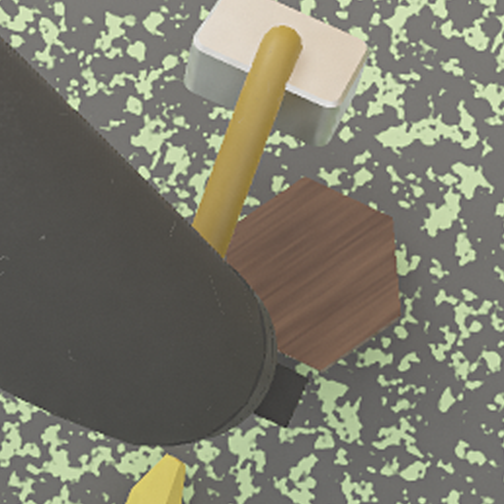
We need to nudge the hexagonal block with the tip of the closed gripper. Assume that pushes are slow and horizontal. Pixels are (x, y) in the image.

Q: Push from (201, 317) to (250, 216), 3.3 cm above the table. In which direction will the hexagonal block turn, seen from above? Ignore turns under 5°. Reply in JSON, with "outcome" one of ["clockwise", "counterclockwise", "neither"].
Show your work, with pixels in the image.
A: In the image, it goes mostly up.
The center of mass is at (313, 276).
The push's line passes left of the center of mass.
Pushing up, left of the center of mass, turns it clockwise.
Answer: {"outcome": "clockwise"}
